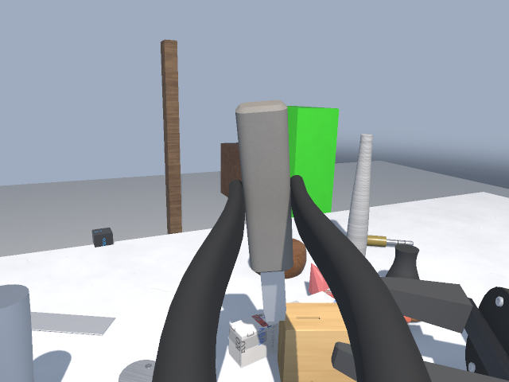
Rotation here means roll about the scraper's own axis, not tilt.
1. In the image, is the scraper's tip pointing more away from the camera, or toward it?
away

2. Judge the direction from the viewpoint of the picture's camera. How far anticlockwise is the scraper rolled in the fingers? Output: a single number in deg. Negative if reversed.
0
